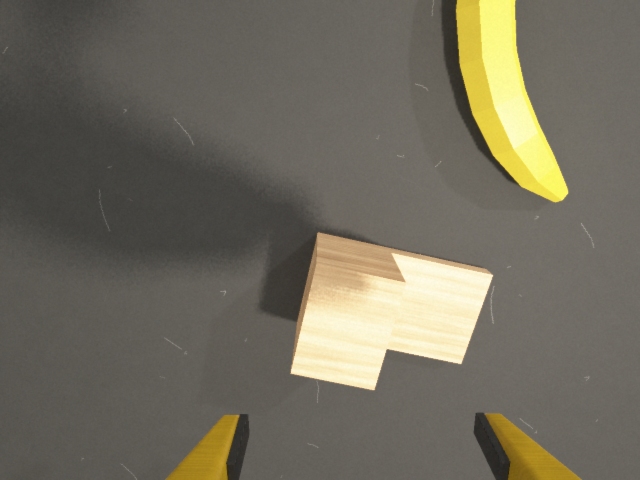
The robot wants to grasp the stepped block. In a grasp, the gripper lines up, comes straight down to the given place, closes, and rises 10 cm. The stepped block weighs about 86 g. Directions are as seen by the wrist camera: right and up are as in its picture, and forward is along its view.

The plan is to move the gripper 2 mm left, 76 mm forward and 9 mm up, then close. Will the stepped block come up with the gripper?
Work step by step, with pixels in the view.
Open fingertips: [272, 333] and [410, 332]
Their height above the table: 46 mm
Way in: clear.
The fingers overlap it by 5 mm from their tips.
Width at the pads: 42 mm
Once gripped, the pads press on it about 15° from head-on.
Weight: about 86 g
Center of mass: [362, 305], 12 mm horizontally from the middle of where it's gripped
The pads can hold that.
Answer: Yes

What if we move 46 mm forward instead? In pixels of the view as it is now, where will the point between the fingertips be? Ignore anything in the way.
[350, 372]

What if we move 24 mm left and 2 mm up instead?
[276, 416]

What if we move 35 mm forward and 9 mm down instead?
[351, 405]

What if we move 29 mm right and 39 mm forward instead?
[427, 378]
